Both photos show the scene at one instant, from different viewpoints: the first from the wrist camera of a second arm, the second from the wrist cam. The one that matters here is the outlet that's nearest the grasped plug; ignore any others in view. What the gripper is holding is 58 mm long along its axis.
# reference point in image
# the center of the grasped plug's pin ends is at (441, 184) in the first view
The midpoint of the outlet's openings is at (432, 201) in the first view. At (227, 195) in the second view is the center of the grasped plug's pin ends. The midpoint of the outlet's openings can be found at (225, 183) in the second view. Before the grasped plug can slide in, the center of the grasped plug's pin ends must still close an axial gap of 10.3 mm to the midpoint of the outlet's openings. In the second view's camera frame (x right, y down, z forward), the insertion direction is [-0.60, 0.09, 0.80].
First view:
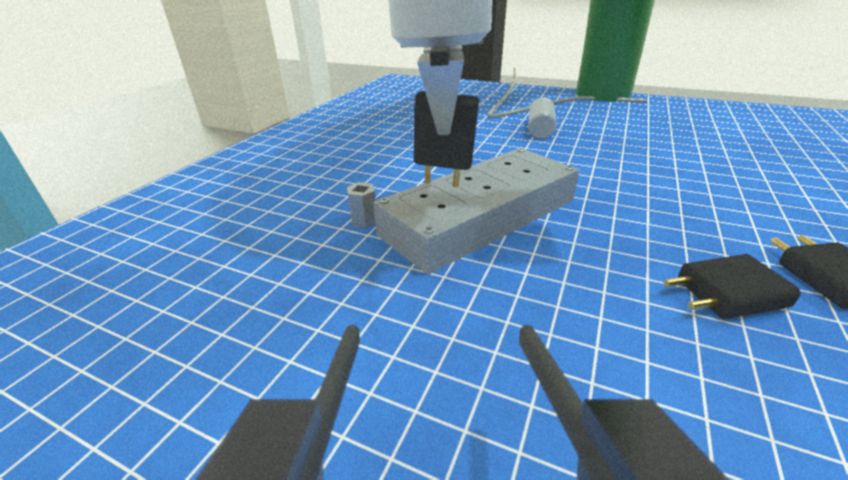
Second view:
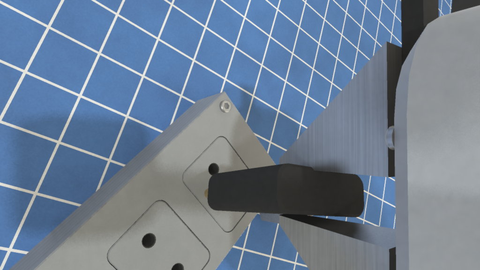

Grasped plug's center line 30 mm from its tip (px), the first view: (444, 142)
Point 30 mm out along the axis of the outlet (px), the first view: (432, 158)
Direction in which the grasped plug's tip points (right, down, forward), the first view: [-0.02, 0.77, 0.64]
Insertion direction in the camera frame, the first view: [0.02, 0.82, 0.57]
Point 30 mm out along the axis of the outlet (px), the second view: (266, 186)
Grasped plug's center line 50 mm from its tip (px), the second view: (307, 192)
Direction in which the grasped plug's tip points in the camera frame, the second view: [-0.55, 0.17, 0.82]
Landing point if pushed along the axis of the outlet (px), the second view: (214, 193)
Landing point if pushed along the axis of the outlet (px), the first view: (441, 198)
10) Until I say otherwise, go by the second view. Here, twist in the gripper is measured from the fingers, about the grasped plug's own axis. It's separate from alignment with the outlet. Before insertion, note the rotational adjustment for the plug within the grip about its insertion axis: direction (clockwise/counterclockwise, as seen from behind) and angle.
Counterclockwise, 8°
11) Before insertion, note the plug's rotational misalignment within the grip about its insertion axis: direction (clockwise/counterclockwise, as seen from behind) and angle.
Clockwise, 8°
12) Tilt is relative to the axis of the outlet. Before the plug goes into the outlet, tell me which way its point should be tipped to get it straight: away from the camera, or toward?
Toward
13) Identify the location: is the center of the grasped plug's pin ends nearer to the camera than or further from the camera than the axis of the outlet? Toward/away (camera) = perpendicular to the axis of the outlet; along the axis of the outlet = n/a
Nearer
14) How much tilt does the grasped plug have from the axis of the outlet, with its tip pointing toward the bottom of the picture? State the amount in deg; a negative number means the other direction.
4
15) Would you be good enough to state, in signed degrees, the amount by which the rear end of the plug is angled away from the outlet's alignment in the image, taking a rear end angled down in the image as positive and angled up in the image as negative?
-4°
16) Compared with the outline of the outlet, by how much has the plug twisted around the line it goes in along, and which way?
Anticlockwise, 40°.
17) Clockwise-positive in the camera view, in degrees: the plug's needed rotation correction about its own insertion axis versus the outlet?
40°
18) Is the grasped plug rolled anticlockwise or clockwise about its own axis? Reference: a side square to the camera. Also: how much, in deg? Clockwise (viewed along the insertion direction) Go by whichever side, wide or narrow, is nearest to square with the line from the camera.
Clockwise, 6°
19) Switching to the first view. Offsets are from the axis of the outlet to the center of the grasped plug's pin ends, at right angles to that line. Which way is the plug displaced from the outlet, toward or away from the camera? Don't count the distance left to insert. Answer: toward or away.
away
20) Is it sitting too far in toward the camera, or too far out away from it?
Too far out away from it
